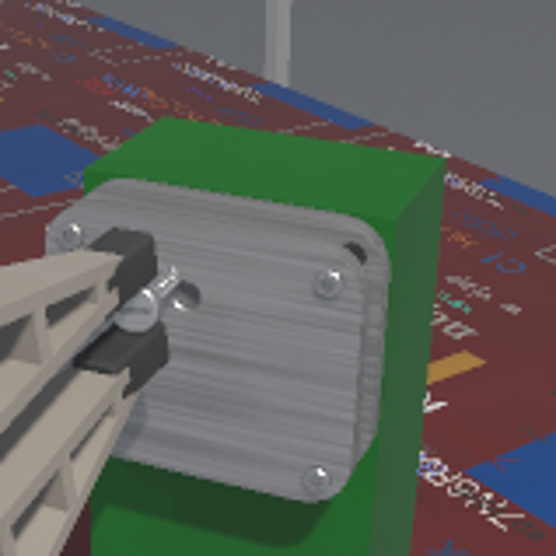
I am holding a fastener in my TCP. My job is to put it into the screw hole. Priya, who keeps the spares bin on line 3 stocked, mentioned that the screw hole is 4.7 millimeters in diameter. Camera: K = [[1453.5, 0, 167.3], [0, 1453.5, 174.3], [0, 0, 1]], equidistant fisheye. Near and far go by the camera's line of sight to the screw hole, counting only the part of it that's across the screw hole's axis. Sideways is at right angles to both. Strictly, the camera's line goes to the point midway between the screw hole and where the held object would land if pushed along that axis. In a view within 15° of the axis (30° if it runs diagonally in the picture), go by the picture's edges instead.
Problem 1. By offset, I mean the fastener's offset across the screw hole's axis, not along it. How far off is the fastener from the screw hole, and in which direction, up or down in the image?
4.2 mm up
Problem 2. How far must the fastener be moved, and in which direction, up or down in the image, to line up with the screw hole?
4.2 mm down
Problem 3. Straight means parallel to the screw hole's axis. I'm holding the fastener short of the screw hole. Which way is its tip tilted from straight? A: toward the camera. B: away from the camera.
B
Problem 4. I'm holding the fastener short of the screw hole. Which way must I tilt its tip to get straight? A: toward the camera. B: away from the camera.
A
